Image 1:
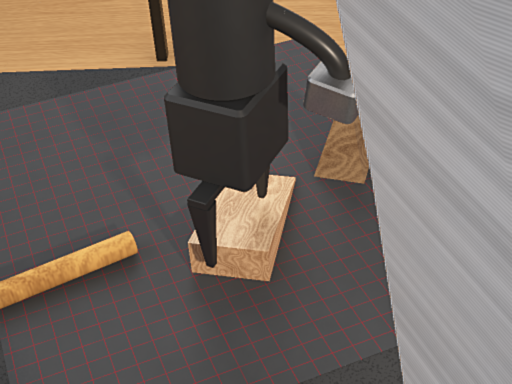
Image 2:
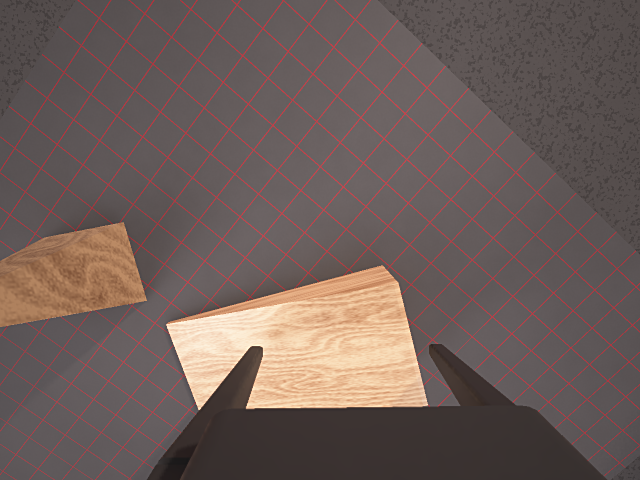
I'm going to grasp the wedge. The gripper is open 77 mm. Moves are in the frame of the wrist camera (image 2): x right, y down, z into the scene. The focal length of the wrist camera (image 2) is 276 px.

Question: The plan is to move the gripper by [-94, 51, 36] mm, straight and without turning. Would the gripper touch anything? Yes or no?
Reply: Yes
